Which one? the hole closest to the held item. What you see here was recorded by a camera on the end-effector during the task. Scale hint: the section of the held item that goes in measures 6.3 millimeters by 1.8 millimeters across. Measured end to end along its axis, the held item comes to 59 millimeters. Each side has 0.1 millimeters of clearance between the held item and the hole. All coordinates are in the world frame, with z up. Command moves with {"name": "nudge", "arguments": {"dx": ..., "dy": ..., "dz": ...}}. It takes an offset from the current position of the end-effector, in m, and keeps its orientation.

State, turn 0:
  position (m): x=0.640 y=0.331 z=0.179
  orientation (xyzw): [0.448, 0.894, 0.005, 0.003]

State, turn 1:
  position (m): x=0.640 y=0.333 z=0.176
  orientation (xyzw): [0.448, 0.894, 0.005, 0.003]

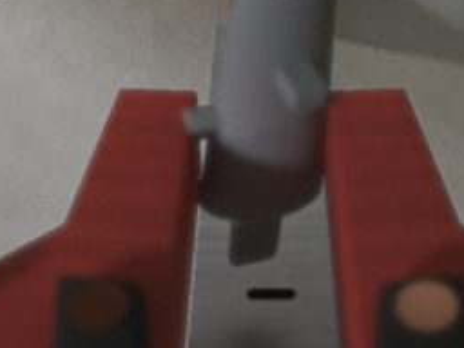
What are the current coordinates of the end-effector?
x=0.640 y=0.333 z=0.176

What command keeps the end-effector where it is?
{"name": "nudge", "arguments": {"dx": 0.000, "dy": 0.000, "dz": 0.000}}

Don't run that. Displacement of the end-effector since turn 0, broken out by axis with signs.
x=0.000 y=0.002 z=-0.003
